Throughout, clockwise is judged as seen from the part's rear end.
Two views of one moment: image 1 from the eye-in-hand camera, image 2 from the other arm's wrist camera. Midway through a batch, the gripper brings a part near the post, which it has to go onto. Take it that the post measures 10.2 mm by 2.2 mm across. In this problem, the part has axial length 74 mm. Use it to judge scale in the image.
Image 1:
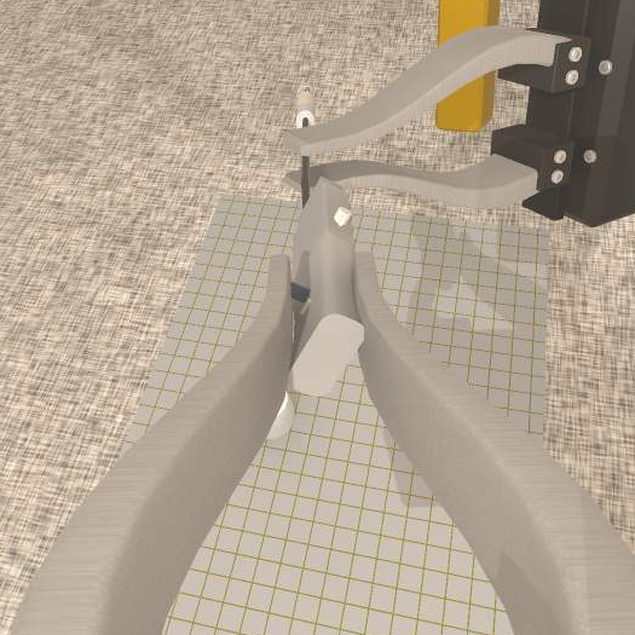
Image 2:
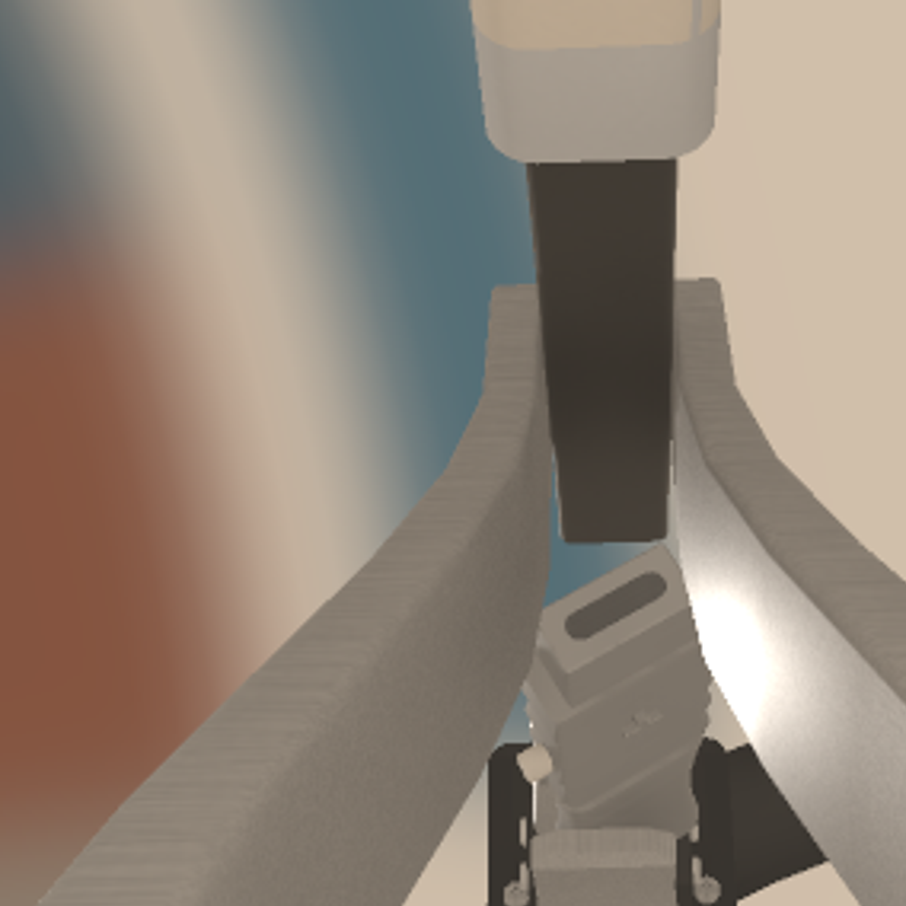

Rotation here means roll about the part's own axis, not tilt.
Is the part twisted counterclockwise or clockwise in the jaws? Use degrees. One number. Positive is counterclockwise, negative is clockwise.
-29
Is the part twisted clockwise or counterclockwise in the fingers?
Clockwise
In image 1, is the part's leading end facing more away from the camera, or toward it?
Away
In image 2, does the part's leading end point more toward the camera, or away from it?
Toward
